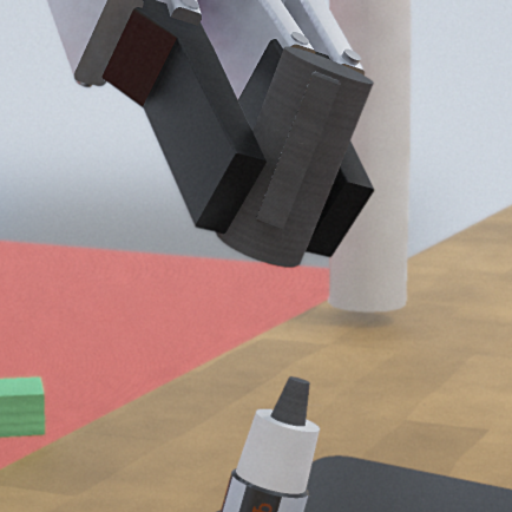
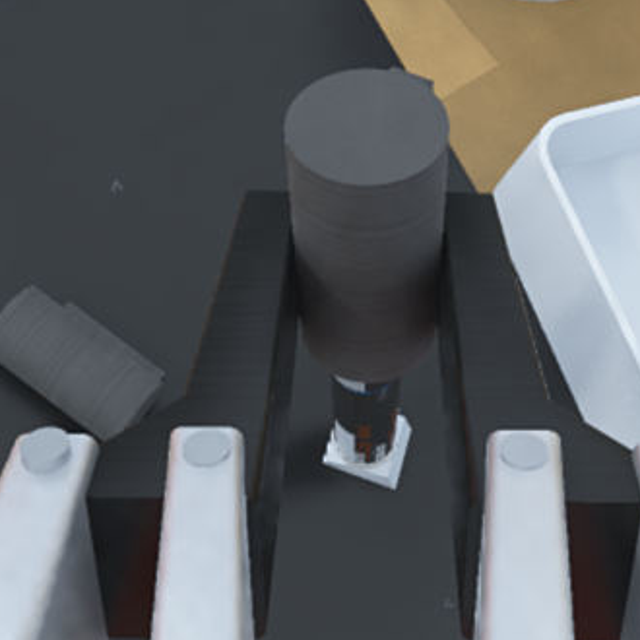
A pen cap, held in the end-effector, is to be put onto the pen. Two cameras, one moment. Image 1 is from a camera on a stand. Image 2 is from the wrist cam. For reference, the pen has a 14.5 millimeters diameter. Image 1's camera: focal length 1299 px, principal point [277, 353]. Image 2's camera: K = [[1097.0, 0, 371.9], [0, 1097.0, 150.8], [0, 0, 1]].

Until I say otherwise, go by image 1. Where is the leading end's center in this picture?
[257, 248]
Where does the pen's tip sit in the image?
[299, 380]
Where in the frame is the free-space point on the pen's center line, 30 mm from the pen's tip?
[341, 233]
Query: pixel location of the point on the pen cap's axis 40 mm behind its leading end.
[327, 69]
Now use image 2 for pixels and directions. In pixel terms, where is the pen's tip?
[365, 221]
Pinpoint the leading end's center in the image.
[368, 326]
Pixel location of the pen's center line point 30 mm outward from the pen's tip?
[365, 124]
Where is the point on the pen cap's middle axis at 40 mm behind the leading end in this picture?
[367, 130]
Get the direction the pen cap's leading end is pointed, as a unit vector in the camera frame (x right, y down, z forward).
[0.00, 0.69, 0.72]
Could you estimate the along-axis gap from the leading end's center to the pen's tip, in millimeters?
20 mm
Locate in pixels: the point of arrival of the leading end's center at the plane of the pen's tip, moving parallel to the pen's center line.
[368, 378]
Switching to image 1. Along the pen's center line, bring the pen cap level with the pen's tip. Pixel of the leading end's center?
[232, 339]
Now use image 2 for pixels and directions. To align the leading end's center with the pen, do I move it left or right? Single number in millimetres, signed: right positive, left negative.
-1
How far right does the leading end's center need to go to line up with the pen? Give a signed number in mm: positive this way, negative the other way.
-1
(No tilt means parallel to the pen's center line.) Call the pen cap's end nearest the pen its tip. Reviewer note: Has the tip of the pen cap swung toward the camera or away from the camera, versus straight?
The tip has swung 11° toward the camera.
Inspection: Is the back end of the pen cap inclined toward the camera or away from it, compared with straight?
The back end is inclined 11° away from the camera.
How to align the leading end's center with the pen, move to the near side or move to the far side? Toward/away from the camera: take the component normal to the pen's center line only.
far side
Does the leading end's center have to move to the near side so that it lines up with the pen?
no
